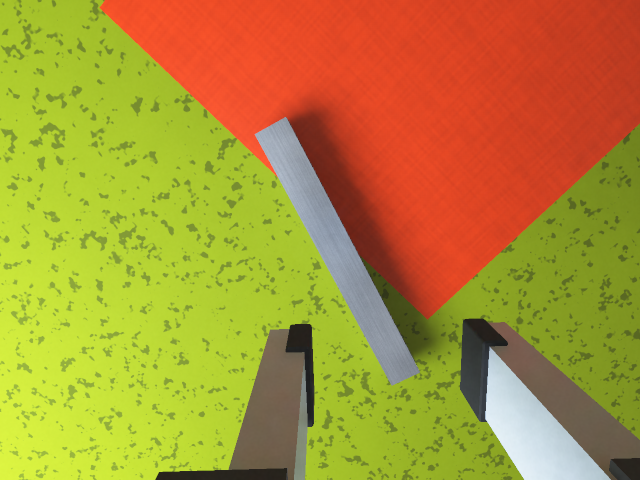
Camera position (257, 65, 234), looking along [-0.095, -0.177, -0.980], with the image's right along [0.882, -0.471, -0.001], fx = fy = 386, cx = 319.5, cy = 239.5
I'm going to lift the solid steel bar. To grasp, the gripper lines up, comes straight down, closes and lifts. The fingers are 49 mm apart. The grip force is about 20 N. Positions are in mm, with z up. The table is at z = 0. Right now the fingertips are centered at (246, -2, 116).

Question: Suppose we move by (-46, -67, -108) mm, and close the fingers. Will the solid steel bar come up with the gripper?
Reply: No
